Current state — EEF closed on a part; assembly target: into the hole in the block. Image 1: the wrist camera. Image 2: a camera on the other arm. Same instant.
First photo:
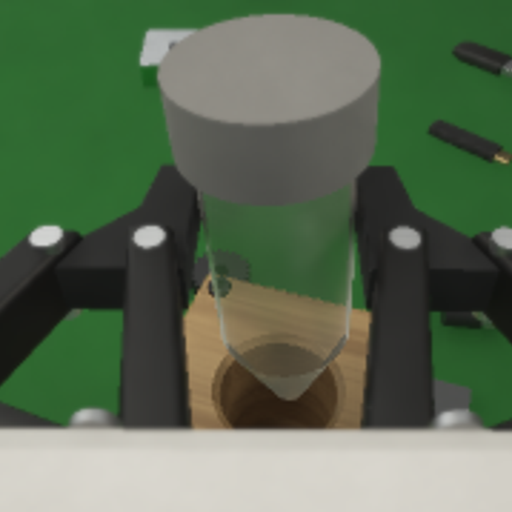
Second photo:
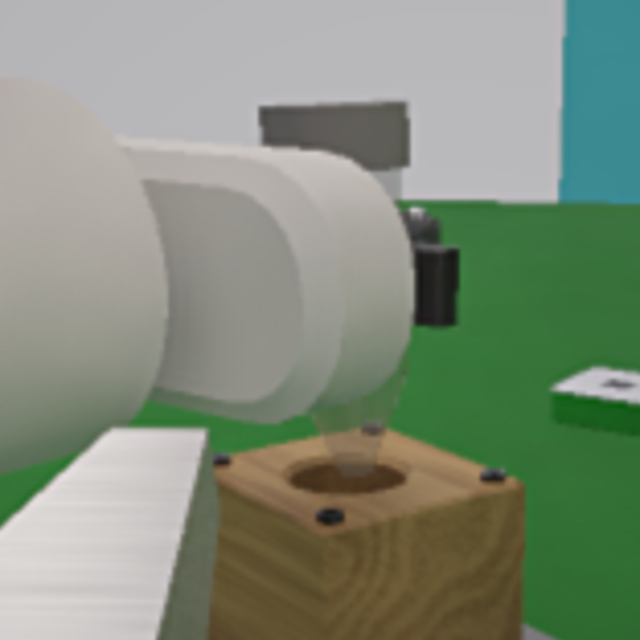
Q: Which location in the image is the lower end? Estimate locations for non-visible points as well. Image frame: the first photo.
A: (289, 387)
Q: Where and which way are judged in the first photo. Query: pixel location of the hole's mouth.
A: (278, 387)
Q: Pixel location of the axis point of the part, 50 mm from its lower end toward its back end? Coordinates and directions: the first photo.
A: (279, 233)
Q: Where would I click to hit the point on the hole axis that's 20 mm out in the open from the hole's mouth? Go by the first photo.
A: (279, 334)
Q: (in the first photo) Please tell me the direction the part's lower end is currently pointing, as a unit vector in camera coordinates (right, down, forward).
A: [0.05, 0.76, 0.65]
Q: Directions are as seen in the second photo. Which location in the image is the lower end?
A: (355, 473)
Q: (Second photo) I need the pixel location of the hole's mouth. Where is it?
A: (347, 472)
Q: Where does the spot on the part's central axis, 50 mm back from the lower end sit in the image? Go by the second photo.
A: (343, 262)
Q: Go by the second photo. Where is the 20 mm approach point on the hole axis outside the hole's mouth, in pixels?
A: (346, 391)
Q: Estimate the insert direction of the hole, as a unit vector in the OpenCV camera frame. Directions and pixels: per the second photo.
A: [-0.01, 0.95, 0.31]
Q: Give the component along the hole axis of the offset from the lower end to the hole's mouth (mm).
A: 0.3 mm
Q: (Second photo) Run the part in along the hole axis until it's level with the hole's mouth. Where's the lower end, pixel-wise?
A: (355, 475)
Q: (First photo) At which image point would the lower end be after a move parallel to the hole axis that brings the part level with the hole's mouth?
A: (289, 388)
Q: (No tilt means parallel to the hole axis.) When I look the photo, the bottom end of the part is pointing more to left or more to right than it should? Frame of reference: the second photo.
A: right
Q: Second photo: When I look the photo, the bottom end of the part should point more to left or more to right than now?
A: left
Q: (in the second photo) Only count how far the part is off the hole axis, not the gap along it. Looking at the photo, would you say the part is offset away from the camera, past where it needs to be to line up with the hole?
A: No
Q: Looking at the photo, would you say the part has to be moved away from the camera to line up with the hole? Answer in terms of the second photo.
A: Yes
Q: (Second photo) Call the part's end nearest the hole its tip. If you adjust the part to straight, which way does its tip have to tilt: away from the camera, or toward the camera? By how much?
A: Away from the camera, 2.0 degrees
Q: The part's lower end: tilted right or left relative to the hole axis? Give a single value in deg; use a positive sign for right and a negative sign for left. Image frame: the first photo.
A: 3.0
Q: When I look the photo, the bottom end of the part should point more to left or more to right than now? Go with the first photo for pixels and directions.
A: left
